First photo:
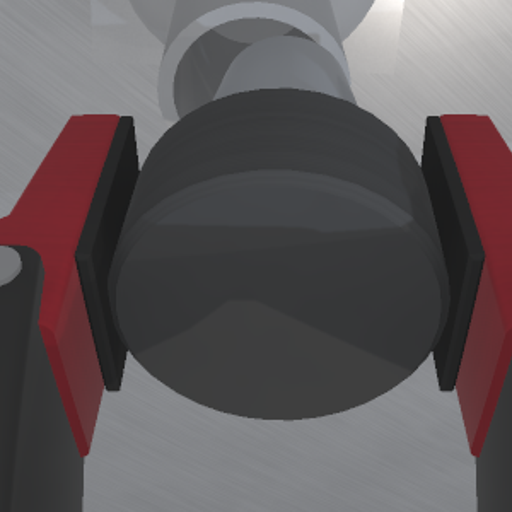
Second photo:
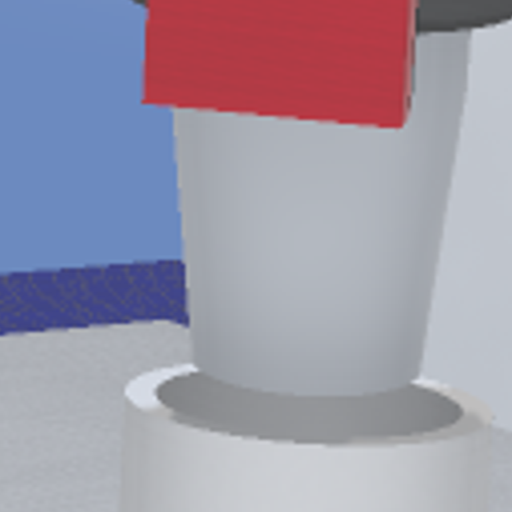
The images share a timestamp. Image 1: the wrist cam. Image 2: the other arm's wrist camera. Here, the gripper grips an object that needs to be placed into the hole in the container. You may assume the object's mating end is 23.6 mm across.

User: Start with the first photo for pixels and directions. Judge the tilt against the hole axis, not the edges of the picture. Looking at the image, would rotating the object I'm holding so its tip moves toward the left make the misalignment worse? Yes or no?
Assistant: No

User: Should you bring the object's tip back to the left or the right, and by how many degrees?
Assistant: The left, 3°

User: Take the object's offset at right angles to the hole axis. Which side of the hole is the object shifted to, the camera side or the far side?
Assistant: The camera side, 0.6 mm.

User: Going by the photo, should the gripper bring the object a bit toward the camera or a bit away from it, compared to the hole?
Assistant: A bit away from the camera, 0.6 mm.

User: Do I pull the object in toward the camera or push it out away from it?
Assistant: Push it out away from the camera, 0.6 mm.

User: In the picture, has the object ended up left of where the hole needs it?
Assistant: No

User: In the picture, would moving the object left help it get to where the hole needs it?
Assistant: Yes
